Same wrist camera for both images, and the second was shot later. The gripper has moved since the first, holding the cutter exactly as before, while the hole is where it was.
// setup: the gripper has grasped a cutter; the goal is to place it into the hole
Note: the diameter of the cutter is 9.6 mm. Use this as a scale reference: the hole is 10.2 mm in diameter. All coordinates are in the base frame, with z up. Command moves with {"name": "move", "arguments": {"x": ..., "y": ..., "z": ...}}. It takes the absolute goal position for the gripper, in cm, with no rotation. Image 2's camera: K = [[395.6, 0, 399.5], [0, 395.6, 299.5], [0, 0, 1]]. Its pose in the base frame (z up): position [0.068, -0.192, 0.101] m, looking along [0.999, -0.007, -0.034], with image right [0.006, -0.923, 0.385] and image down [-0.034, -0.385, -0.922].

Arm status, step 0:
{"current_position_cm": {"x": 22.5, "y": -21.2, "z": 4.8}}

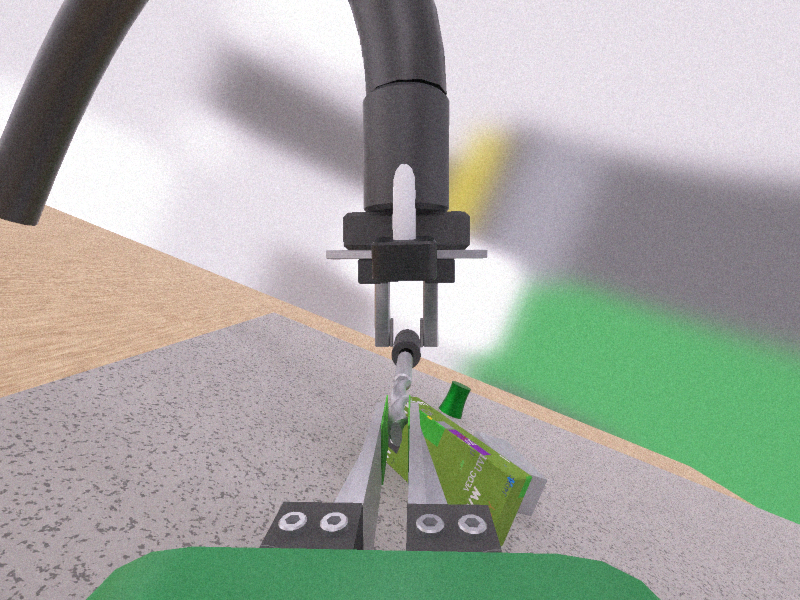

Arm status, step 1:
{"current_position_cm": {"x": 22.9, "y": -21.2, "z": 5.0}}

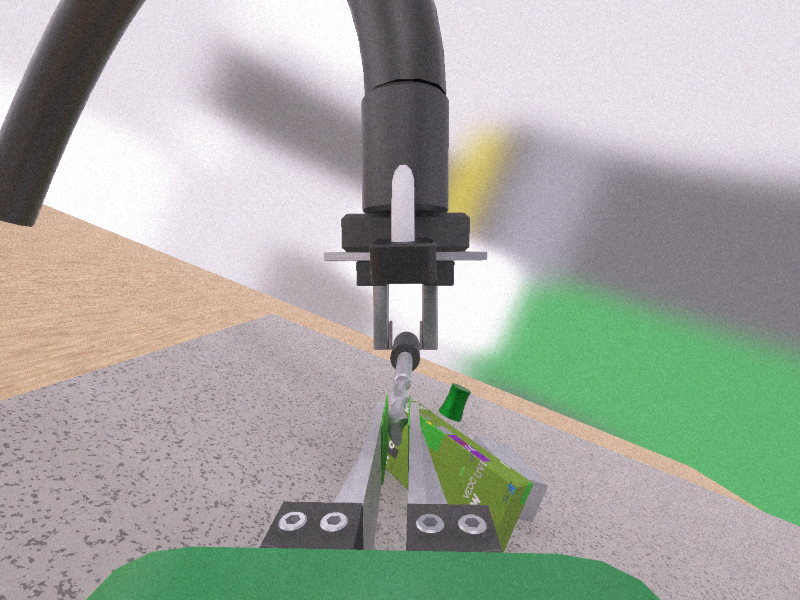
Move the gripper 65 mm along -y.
{"name": "move", "arguments": {"x": 22.9, "y": -27.7, "z": 5.0}}
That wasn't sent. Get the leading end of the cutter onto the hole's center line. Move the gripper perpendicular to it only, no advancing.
{"name": "move", "arguments": {"x": 22.9, "y": -21.3, "z": 4.8}}
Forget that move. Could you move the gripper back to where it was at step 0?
{"name": "move", "arguments": {"x": 22.5, "y": -21.2, "z": 4.8}}
